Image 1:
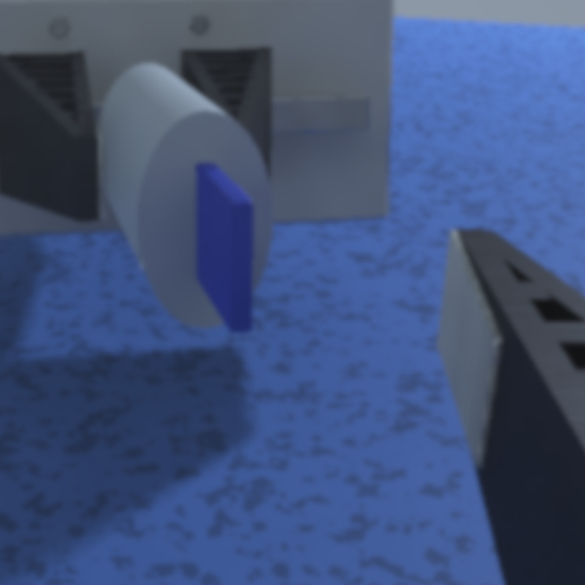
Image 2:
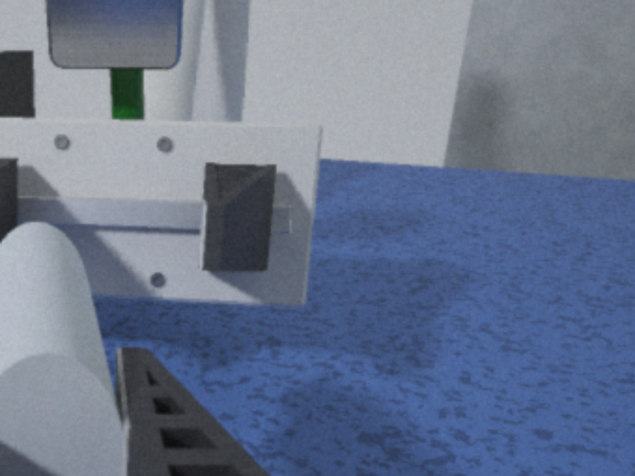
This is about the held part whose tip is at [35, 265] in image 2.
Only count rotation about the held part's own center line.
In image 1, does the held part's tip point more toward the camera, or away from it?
Toward
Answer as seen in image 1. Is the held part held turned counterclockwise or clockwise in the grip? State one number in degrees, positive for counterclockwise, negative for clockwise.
0
